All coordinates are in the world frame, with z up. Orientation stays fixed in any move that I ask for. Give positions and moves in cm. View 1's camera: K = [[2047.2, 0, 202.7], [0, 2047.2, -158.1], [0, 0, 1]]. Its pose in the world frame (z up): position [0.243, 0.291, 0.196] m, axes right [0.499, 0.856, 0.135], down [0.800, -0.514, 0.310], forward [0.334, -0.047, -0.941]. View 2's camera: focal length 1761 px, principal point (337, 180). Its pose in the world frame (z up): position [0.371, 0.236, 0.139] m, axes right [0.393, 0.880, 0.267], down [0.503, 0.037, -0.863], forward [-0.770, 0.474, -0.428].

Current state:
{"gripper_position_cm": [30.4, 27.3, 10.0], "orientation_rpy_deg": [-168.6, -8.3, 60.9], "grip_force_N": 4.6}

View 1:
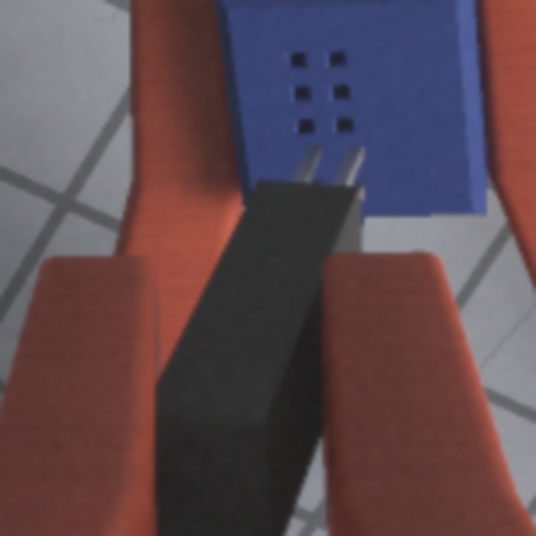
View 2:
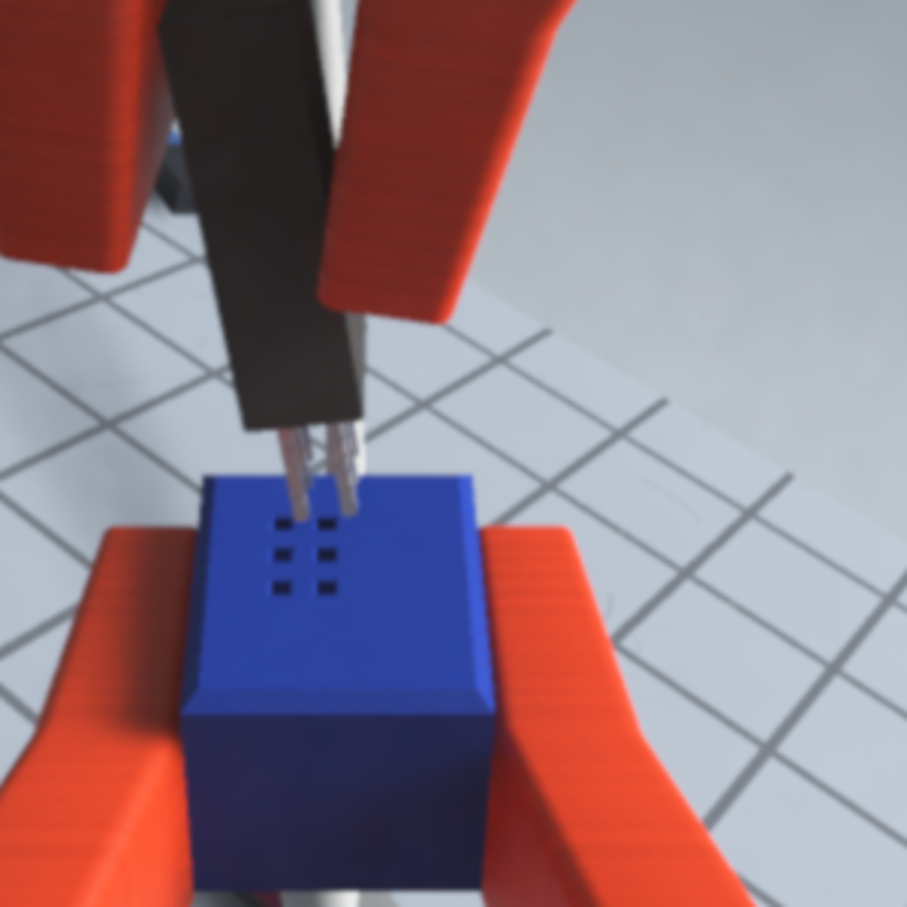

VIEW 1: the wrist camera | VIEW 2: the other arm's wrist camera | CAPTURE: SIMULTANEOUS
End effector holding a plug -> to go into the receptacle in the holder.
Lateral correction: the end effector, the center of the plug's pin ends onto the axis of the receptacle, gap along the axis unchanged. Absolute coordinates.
[30.2, 27.3, 10.0]

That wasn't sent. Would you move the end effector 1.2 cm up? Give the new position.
[30.4, 27.3, 11.2]
